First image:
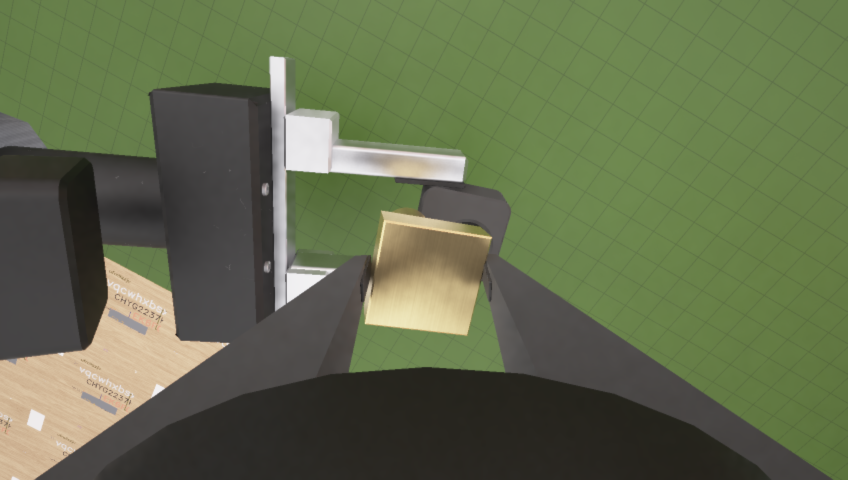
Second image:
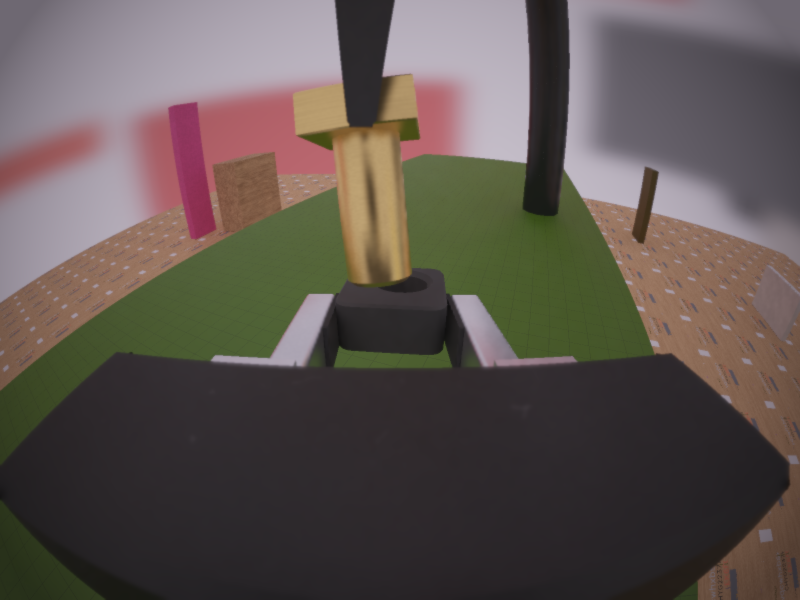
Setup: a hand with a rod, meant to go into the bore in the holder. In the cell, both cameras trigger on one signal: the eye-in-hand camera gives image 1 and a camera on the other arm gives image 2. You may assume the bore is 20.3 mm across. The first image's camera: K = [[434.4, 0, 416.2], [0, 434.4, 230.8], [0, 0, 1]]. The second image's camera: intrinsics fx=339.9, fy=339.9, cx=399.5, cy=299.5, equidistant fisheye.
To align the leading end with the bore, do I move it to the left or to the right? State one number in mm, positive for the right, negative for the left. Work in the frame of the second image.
8
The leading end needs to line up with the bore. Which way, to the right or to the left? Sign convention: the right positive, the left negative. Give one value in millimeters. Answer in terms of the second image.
8
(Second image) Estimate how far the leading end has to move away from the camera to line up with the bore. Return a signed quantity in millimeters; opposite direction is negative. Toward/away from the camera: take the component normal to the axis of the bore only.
28
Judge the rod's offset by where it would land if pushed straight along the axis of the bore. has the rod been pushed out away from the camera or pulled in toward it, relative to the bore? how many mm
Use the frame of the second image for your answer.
pulled in toward the camera, 28 mm
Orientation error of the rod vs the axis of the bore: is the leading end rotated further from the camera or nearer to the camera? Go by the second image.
Nearer
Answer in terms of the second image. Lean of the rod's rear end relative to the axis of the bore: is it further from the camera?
Yes
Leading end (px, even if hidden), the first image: (404, 230)
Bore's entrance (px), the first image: (466, 244)
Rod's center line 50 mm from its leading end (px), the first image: (424, 272)
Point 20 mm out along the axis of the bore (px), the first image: (470, 263)
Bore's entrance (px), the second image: (402, 280)
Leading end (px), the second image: (380, 280)
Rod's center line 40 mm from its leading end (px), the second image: (367, 150)
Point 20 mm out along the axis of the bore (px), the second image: (403, 231)
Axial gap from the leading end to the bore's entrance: 11 mm
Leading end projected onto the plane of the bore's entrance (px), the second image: (380, 312)
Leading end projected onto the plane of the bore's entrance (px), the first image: (406, 221)
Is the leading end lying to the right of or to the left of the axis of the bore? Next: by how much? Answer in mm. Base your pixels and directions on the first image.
Left, 26 mm
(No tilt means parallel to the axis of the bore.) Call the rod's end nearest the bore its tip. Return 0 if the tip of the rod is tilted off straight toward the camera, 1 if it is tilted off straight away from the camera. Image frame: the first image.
1
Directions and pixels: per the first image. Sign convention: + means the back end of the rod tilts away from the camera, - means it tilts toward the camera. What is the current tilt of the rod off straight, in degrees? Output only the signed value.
-4
